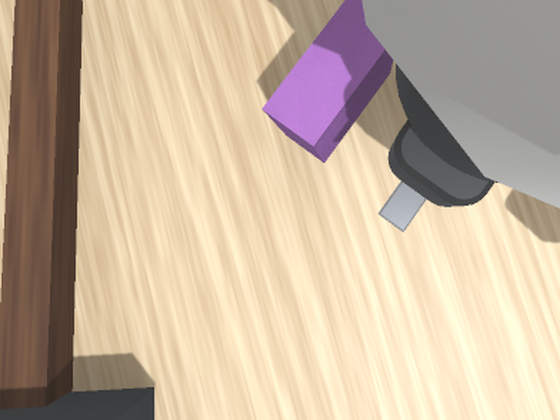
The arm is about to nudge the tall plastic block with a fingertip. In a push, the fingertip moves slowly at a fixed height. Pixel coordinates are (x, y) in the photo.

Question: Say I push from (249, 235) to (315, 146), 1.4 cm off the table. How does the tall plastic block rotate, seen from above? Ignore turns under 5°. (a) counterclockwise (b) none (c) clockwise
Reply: b
